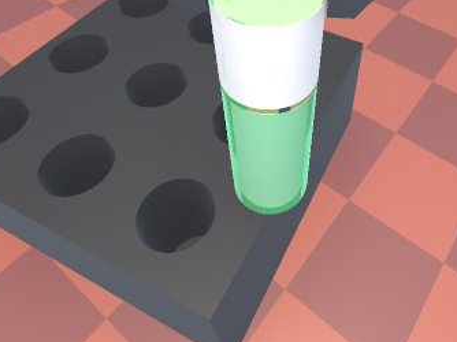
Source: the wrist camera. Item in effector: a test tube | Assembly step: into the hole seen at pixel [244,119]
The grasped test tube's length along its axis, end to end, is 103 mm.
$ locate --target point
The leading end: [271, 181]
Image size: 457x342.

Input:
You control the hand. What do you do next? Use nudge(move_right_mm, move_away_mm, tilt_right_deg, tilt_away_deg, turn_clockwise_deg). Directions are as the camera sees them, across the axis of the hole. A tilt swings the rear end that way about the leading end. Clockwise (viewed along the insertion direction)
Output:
nudge(-7.3, 28.3, -1, 0, 0)
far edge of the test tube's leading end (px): [267, 153]
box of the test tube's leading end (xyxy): [238, 153, 303, 212]
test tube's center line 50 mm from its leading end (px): [269, 78]
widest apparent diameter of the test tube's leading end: 65 px
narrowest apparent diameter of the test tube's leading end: 58 px
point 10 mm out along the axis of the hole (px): [242, 102]
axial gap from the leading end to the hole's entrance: 1.7 mm
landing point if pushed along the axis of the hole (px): [271, 183]
